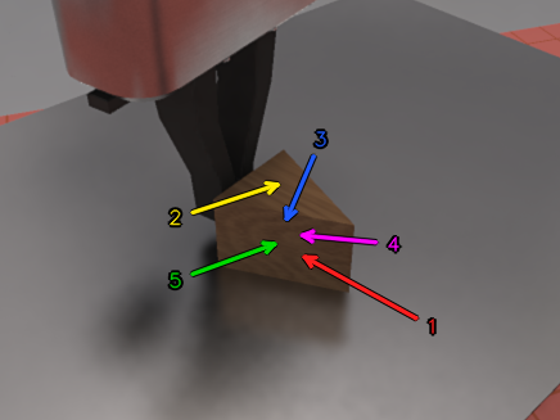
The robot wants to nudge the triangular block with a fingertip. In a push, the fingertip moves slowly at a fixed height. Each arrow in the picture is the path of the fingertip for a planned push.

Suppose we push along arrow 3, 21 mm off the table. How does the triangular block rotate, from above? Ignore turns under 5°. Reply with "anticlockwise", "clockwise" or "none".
anticlockwise
